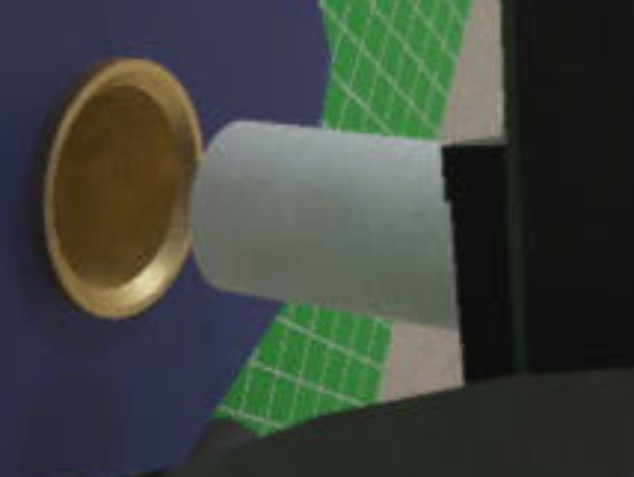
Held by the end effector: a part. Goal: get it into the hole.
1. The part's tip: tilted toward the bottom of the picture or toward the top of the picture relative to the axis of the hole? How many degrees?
0°

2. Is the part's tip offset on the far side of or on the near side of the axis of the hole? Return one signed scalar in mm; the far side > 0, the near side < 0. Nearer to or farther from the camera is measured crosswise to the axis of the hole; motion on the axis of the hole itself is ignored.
+4.7

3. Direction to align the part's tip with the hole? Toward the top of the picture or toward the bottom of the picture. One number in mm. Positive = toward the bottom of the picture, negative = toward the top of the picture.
0.0

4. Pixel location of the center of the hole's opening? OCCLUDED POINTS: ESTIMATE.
(130, 189)

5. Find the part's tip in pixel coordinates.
(237, 205)

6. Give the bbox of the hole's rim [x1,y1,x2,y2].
[63, 86, 189, 291]

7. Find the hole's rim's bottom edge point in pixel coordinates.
(117, 292)

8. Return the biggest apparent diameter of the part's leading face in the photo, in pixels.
170 px

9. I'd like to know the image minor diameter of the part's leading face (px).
90 px

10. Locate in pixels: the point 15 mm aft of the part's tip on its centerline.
(339, 220)

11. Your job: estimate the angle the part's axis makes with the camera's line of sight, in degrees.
57°

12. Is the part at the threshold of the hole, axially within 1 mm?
No

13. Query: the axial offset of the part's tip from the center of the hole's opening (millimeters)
14.2 mm

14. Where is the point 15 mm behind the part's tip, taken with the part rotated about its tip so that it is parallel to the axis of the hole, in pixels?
(339, 220)

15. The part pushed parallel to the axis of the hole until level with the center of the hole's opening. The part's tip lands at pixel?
(151, 193)
